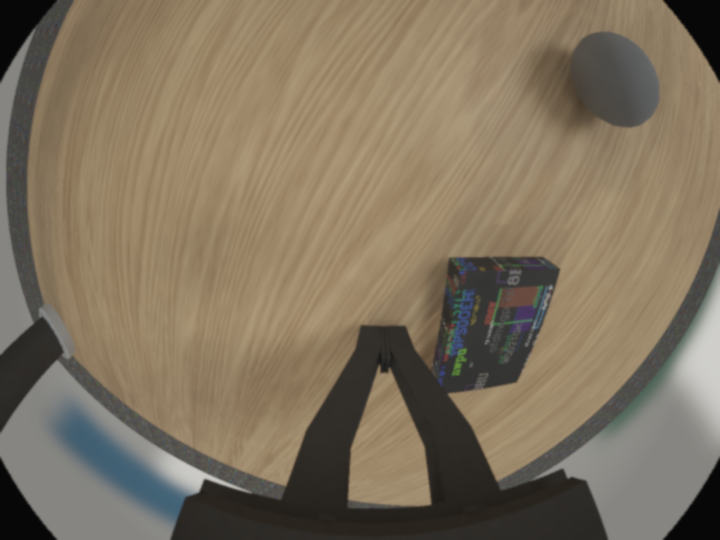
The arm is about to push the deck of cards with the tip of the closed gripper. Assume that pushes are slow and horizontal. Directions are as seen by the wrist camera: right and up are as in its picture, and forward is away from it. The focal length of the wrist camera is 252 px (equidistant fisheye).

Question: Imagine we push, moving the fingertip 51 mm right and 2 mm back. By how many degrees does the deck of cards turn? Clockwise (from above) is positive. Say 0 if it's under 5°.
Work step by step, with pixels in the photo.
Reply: The push goes from [382, 333] to [473, 329].
In the photo, it goes mostly right.
The center of mass is at [491, 331]. Projected to the push's height, it's at [489, 327].
The push's line passes through the center of mass.
Pushing right, through the center of mass, slides it with almost no turn.
Answer: 0

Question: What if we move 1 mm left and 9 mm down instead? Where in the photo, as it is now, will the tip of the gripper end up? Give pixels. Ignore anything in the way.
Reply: [380, 349]

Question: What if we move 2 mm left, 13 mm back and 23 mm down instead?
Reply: [380, 383]

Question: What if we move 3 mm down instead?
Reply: [382, 339]
